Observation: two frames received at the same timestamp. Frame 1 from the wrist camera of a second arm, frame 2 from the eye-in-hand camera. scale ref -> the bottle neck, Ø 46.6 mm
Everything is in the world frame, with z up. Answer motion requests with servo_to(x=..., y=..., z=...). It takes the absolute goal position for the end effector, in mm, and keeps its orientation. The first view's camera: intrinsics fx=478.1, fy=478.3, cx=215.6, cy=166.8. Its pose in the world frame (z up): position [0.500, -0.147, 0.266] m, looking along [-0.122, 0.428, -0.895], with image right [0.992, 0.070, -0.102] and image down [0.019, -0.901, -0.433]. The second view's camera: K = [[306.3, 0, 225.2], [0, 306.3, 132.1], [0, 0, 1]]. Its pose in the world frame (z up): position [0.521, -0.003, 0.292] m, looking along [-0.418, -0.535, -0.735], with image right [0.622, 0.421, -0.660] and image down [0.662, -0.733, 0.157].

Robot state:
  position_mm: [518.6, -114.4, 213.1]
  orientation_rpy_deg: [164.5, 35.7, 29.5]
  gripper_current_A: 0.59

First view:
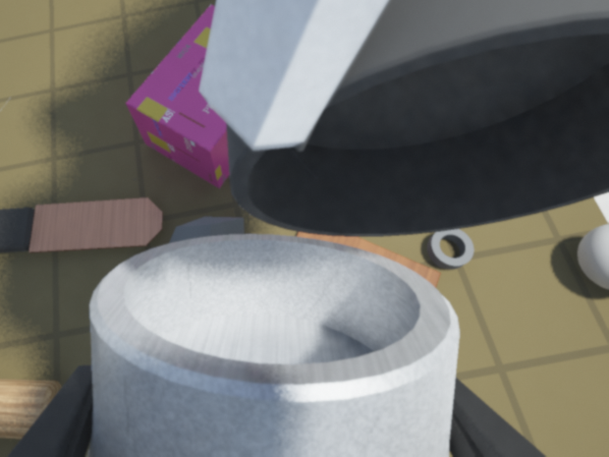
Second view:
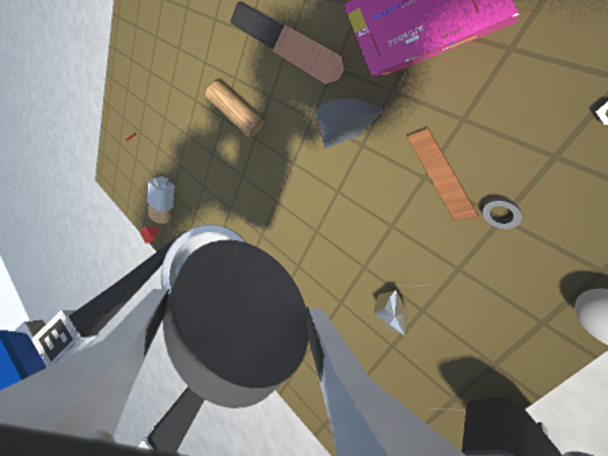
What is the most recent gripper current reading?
0.59 A
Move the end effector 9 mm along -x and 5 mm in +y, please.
servo_to(x=509.6, y=-109.4, z=213.1)
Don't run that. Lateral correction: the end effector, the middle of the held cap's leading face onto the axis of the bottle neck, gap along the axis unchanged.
servo_to(x=497.4, y=-111.3, z=209.0)
